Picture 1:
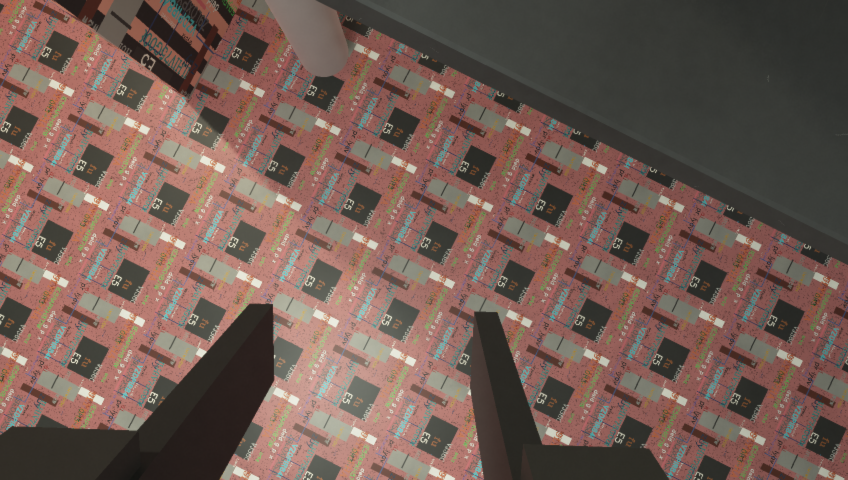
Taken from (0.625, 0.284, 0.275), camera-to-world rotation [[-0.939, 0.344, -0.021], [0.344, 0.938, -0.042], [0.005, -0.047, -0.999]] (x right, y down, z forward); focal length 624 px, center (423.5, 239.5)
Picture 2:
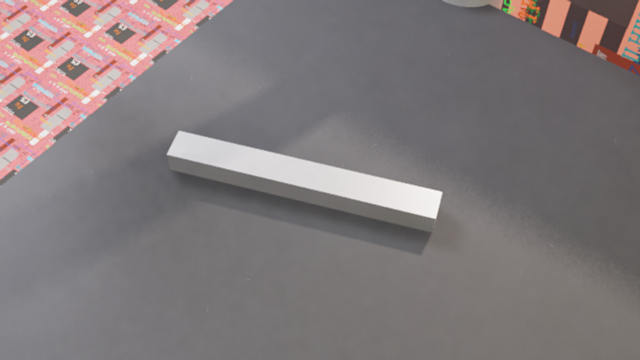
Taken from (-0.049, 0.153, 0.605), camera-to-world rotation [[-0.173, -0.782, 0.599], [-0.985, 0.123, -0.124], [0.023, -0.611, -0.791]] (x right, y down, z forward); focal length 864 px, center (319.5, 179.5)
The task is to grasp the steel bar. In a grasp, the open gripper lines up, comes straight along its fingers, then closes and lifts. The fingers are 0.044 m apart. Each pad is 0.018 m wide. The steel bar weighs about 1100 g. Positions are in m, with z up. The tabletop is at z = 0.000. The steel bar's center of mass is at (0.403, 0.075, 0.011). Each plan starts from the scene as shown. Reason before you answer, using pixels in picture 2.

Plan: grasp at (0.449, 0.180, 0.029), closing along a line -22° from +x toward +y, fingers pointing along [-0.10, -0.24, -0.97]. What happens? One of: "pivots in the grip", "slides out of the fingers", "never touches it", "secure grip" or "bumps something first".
Open fingertips: (167, 159) and (183, 122)
Their height above the table: 0.029 m
Way in: clear.
Between the pads: nothing. They close 0.007 m short of it.
Answer: never touches it

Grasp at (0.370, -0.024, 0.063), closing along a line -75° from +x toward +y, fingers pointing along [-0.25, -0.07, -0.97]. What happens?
Open fingertips: (405, 166) and (453, 149)
Their height above the table: 0.063 m
Way in: clear.
Between the pads: nothing. They close 0.041 m short of it.
Answer: The fingers miss it, and close on air.
